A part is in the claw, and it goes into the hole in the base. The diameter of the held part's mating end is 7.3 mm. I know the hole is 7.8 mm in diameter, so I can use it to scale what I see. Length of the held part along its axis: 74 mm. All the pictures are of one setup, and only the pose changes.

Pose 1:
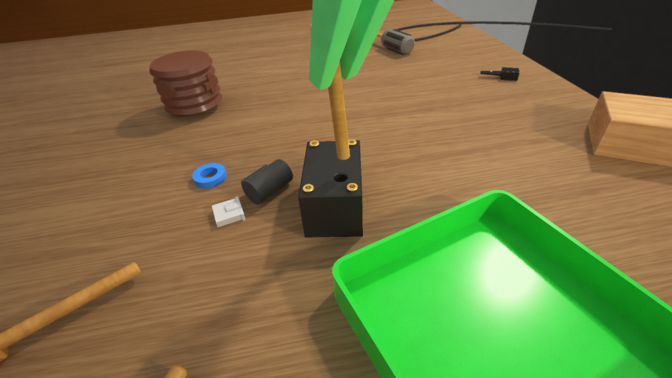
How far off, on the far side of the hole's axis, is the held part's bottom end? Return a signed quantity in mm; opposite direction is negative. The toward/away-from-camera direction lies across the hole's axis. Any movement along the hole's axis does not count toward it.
2.7
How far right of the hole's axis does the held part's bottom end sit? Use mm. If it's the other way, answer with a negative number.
2.7
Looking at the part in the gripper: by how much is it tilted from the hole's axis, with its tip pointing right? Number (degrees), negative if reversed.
3
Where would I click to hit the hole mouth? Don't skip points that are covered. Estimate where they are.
[340, 177]

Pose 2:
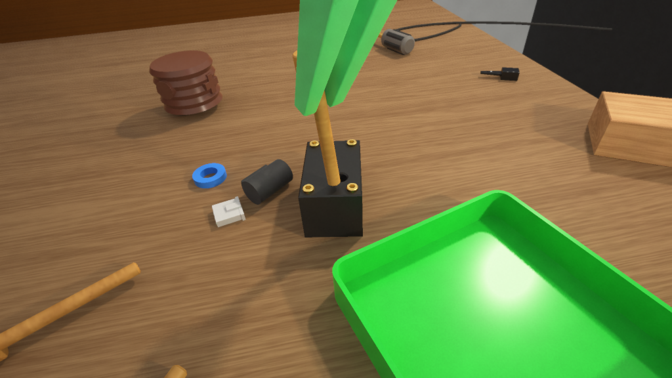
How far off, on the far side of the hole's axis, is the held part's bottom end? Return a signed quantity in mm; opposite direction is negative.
-8.5
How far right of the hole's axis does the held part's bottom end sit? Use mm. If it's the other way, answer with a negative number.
-3.8
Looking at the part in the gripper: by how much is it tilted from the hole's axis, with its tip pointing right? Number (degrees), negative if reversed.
5
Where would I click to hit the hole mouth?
[340, 177]

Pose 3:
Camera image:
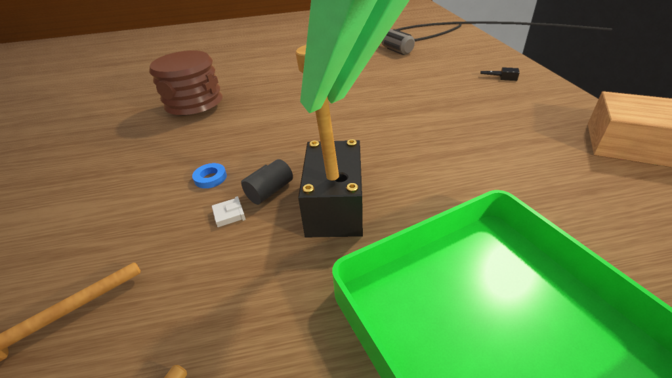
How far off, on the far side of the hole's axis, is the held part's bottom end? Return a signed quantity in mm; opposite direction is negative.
-3.0
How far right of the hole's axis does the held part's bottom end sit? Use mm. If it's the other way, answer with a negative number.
-4.4
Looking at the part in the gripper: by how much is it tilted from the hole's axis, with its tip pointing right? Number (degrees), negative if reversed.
3
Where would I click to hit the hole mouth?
[340, 177]

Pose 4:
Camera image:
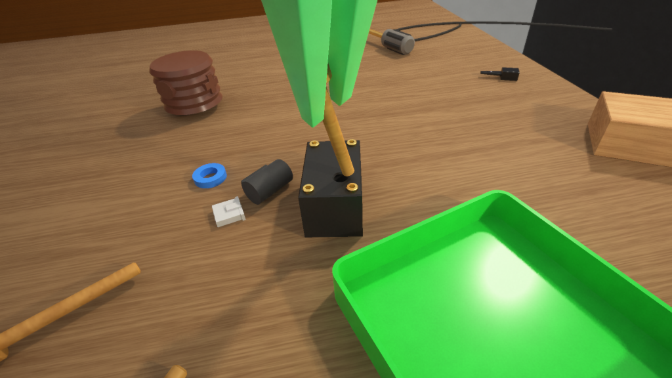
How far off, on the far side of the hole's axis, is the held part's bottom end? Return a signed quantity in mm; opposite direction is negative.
1.2
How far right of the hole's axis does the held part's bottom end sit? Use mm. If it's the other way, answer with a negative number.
5.0
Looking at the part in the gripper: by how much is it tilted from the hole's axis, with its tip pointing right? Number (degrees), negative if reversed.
12
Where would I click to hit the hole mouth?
[340, 177]

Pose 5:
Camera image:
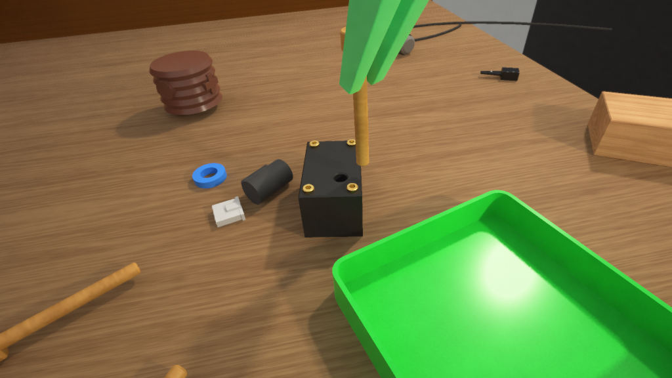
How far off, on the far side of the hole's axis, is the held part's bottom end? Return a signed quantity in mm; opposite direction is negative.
1.7
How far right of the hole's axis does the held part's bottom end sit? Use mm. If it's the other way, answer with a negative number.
13.4
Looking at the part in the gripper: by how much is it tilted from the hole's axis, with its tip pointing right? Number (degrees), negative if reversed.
1
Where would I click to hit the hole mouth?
[340, 177]

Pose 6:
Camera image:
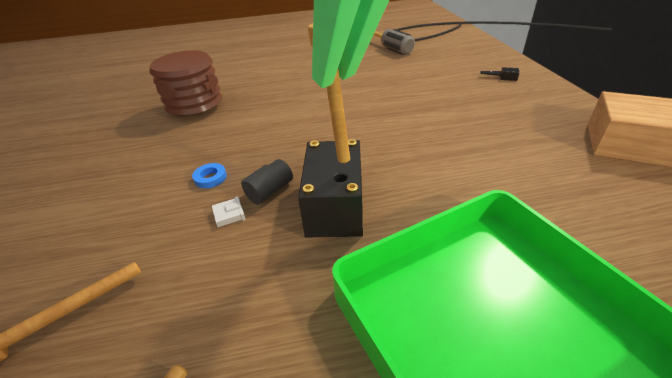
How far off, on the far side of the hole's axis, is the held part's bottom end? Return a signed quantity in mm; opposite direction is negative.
2.1
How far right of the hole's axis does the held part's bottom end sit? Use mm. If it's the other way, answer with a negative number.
2.8
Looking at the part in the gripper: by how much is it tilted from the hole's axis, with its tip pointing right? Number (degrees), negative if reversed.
4
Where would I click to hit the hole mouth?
[340, 177]

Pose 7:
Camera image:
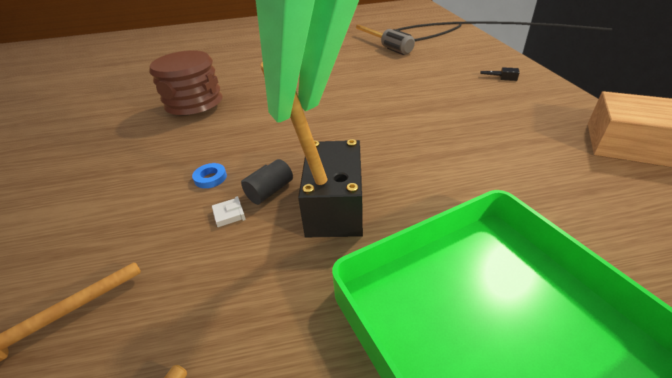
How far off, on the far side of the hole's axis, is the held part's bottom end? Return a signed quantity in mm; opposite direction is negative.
-4.0
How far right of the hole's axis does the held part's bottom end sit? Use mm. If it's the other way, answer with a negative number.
-11.1
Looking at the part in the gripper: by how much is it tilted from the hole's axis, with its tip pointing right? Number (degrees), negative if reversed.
11
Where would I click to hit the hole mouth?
[340, 177]

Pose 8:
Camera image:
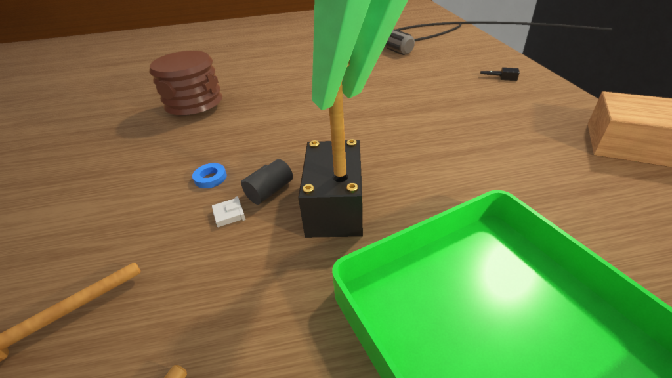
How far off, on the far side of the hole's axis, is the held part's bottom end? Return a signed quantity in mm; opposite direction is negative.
0.0
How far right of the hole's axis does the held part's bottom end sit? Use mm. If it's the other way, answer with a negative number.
0.0
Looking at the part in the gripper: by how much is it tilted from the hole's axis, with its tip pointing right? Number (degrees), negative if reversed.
0
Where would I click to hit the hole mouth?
[340, 177]
